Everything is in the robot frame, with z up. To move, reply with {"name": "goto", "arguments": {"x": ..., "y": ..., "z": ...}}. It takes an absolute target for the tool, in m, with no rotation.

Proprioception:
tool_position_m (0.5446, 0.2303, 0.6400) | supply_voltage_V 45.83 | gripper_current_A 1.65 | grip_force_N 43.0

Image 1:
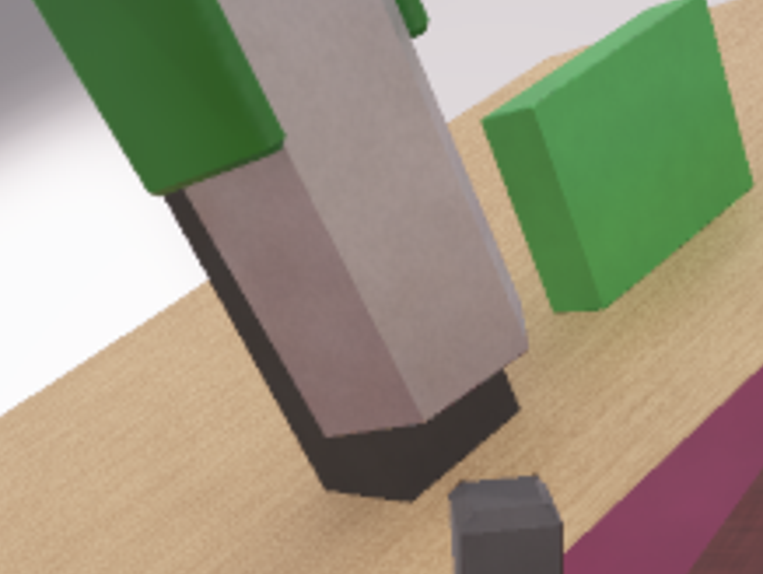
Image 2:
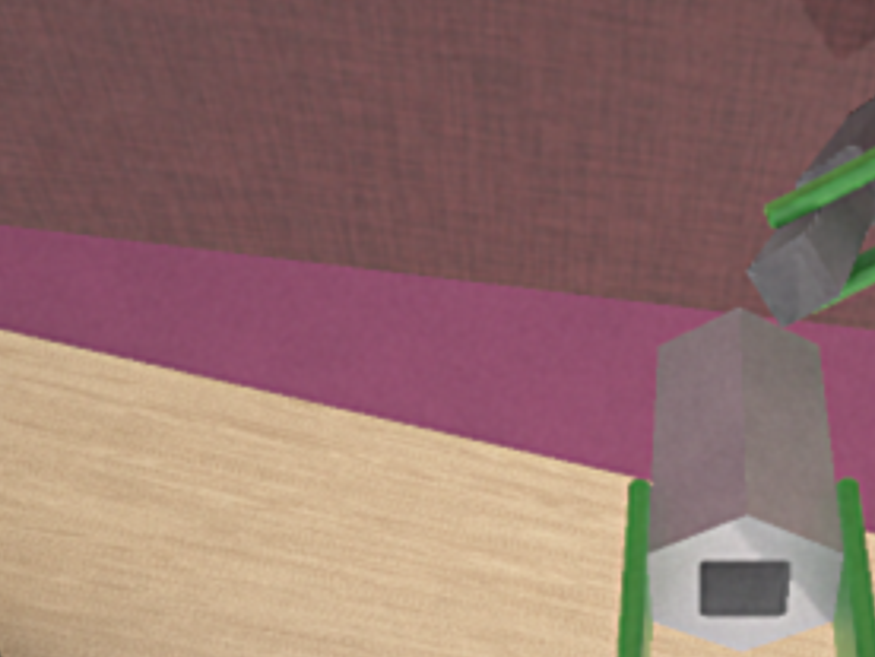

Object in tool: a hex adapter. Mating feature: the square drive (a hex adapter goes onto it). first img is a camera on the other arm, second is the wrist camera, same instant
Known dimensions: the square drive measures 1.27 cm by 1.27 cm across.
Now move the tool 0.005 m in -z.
{"name": "goto", "arguments": {"x": 0.5446, "y": 0.2303, "z": 0.6350}}
